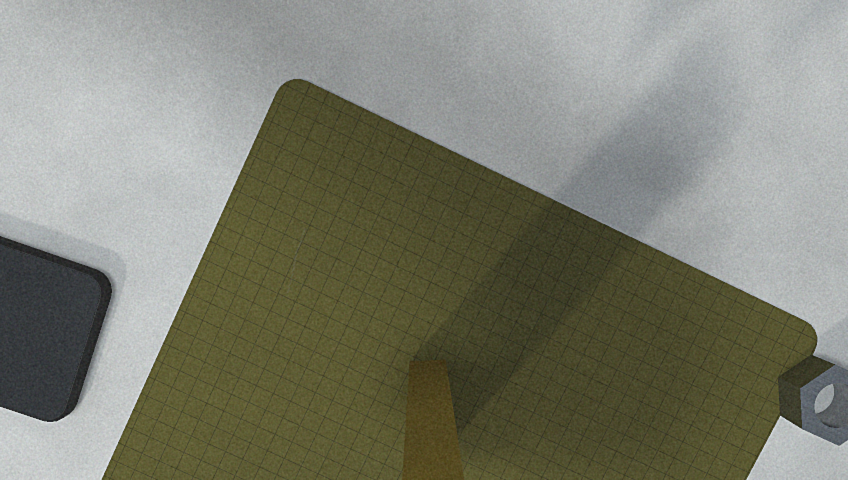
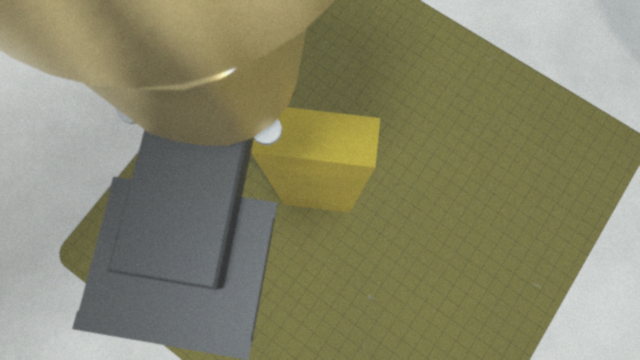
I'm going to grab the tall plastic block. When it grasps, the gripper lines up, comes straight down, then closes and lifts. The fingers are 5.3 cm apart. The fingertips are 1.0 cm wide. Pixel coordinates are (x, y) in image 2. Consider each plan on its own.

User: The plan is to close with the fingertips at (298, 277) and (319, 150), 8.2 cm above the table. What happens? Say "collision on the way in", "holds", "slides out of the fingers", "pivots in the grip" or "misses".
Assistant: collision on the way in

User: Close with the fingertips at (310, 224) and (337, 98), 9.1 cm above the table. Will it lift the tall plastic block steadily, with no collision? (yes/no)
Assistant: yes

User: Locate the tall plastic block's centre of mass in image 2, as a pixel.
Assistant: (317, 174)

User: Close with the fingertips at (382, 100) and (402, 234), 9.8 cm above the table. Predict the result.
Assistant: A finger catches its edge, and pushes it aside.

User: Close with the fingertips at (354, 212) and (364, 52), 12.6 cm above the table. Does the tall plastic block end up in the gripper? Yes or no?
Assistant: No

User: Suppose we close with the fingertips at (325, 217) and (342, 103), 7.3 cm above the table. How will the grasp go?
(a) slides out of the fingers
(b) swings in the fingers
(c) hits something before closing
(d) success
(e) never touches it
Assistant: d
